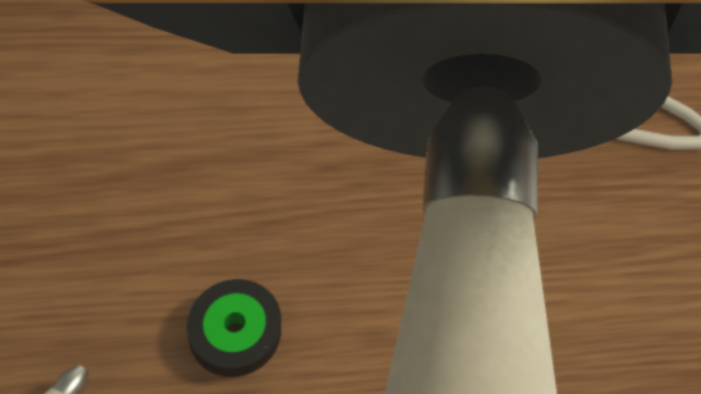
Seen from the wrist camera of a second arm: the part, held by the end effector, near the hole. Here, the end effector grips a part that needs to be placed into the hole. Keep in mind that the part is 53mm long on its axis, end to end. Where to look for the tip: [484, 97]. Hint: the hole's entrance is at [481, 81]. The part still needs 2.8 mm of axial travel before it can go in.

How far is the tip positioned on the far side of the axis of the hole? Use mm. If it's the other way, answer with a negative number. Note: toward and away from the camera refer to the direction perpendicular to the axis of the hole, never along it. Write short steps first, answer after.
Tip at [484, 97], hole at [481, 81]
Gap along the axis ≈ 2.8 mm
Pushed straight in, it lands at [484, 67]
Its miss has a component of 13.8 px towards the camera
Scale that way ≈ 5.28 px/mm
Offset = 13.8 / 5.28 = 2.6 mm
=> -2.6

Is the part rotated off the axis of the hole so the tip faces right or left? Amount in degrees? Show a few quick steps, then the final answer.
Tip at [484, 97]
20 mm back along its center line: [473, 350]
If it were straight, that would be at [484, 349]
The difference has a component of 11.5 px left
At about 13.84 px/mm, that's 11.5 / 13.84 = 0.8 mm
Its rear end leans asin(0.8 / 20) = 2° that way, so its tip points right
=> Right, 2°
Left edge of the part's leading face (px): [457, 96]
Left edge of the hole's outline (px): [422, 81]
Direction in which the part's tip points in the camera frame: [0.04, -0.90, 0.44]
